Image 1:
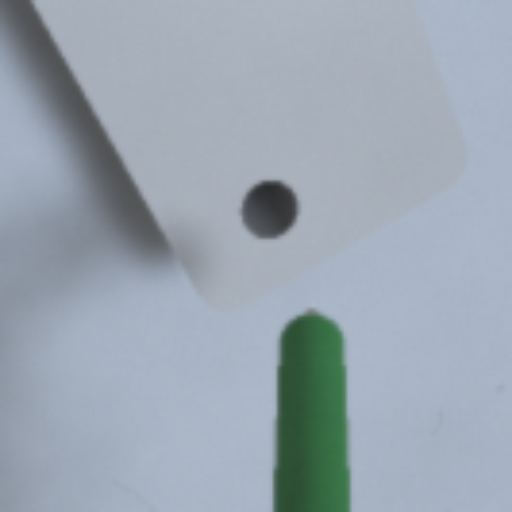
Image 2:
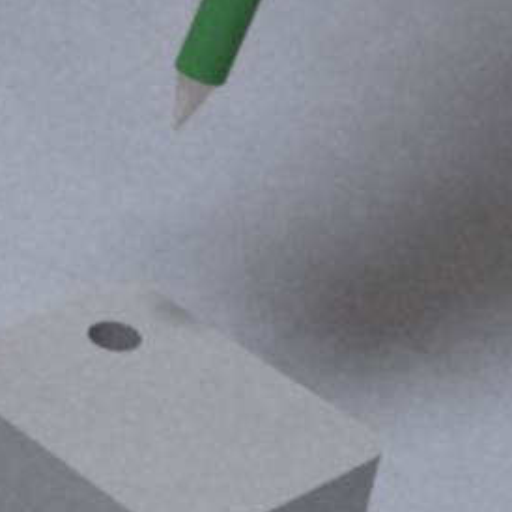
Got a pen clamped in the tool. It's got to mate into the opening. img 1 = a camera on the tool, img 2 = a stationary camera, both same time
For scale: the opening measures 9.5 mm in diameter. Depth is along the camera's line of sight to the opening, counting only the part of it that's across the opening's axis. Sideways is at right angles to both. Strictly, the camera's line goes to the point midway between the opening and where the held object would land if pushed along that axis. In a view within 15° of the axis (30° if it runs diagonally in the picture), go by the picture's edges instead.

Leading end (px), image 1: [311, 309]
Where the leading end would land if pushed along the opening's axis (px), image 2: [137, 343]
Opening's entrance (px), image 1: [269, 210]
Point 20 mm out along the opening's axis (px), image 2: [131, 239]
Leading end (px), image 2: [175, 129]
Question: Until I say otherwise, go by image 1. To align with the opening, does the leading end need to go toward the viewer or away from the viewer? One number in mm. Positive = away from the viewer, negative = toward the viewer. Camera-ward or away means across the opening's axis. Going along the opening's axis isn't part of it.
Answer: 4
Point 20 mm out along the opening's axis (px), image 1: [297, 259]
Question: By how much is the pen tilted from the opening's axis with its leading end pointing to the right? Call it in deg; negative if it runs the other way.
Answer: 12
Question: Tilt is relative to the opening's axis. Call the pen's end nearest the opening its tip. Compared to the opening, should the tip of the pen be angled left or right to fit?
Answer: Left.
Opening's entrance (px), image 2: [114, 336]
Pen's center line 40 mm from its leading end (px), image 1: [311, 461]
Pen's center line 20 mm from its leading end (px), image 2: [221, 22]
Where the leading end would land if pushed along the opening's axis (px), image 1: [249, 196]
